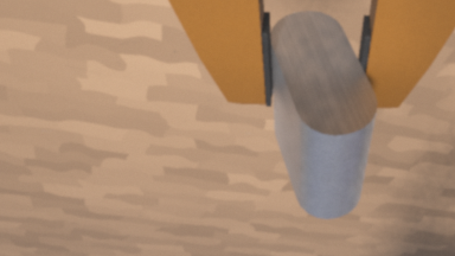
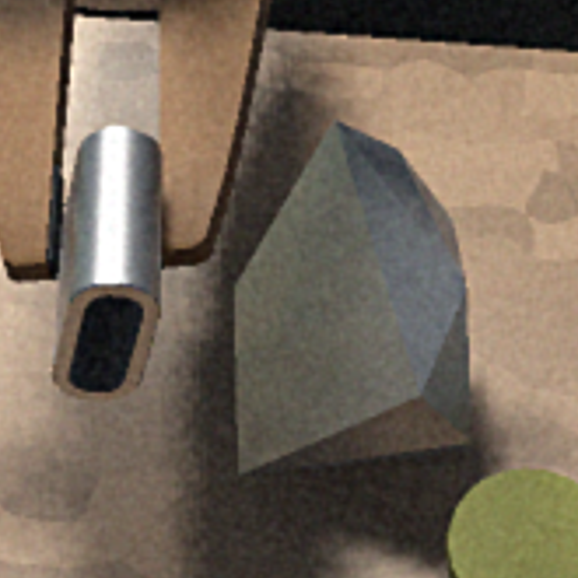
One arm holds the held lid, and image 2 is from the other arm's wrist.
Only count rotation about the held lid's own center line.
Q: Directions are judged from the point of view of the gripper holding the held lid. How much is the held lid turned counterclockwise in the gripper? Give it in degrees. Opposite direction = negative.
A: 19
